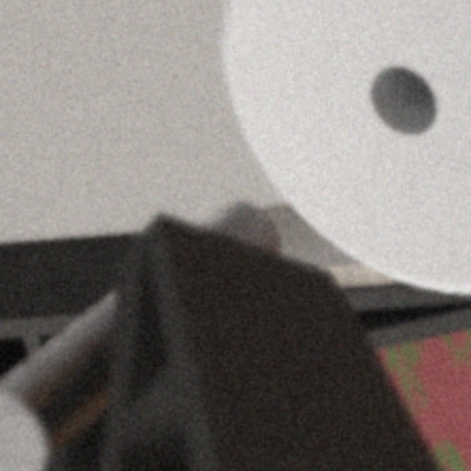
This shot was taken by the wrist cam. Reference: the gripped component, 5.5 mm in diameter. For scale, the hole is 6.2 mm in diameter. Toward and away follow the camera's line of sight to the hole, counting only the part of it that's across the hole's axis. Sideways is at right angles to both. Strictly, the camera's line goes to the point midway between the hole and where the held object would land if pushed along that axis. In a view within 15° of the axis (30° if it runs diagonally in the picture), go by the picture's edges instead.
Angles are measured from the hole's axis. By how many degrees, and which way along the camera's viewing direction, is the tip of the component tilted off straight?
5° away from the camera
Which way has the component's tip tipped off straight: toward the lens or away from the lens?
Away from the lens, by 5°.
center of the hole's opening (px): (403, 101)
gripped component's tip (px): (247, 237)
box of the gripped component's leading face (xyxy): [213, 201, 280, 273]
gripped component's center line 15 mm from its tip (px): (133, 331)
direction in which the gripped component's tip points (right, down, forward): [0.52, -0.23, 0.82]
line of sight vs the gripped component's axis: 39 degrees
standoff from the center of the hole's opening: 25 mm
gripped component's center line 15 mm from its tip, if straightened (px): (124, 342)
